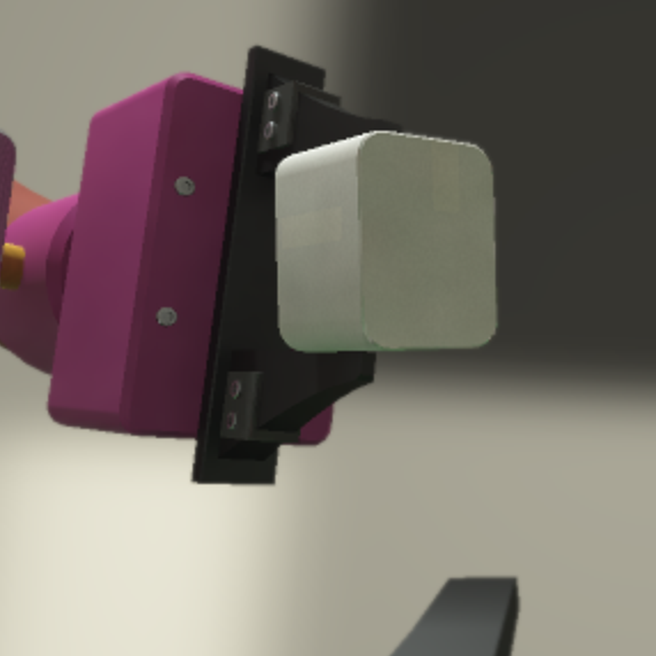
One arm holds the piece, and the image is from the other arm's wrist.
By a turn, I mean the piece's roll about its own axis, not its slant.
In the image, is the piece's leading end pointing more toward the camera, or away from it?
toward
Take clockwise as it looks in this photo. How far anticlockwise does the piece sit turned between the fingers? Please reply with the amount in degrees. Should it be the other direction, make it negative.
9
